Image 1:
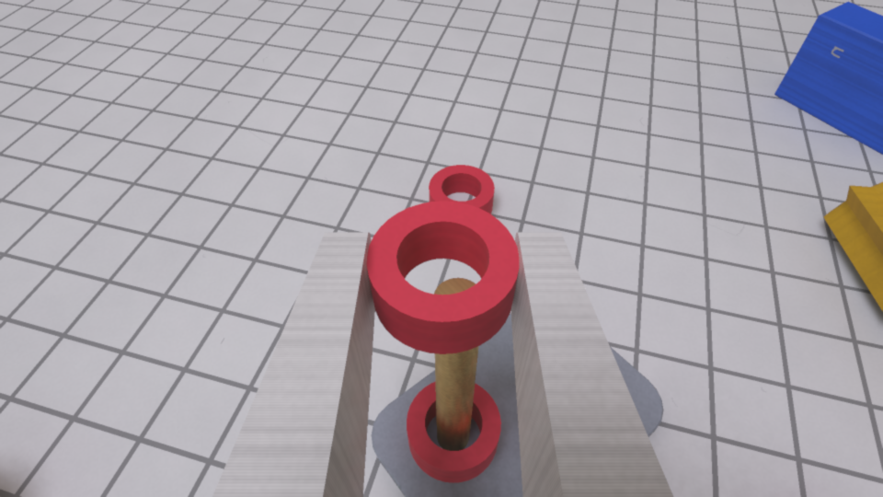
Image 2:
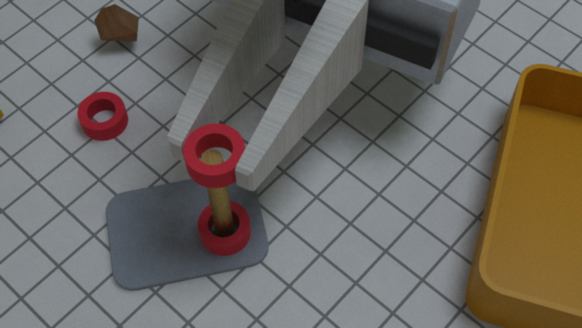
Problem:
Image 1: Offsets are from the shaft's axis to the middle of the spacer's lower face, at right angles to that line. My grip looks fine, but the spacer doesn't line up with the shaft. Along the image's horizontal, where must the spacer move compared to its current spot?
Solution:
To the right of it.
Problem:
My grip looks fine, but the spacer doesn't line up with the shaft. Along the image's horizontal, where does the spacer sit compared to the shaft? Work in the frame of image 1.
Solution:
To the left of it.
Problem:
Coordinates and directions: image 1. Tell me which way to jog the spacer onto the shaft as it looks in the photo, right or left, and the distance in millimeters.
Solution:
Right, 2 millimeters
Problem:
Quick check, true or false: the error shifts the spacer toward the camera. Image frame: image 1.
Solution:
False
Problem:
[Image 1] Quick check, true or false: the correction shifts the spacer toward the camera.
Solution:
True
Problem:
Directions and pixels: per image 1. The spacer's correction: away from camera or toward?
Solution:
Toward the camera.
